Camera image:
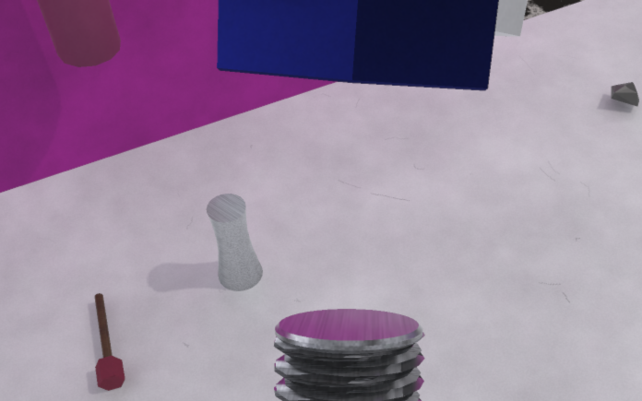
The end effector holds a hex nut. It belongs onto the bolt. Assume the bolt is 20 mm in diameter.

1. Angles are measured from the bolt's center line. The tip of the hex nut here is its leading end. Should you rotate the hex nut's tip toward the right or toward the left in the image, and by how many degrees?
Toward the right, 4°

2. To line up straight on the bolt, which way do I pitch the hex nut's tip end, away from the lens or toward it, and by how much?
Toward the lens, 7°

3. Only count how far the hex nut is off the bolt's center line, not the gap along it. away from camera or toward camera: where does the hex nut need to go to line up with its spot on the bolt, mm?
toward camera, 5.4 mm

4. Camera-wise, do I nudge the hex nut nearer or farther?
nearer
